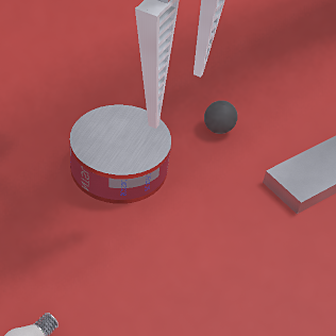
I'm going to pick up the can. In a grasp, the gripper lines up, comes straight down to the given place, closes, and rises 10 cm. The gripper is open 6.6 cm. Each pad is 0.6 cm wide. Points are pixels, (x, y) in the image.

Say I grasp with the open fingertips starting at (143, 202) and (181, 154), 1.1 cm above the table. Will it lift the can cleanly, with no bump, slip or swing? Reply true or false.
false
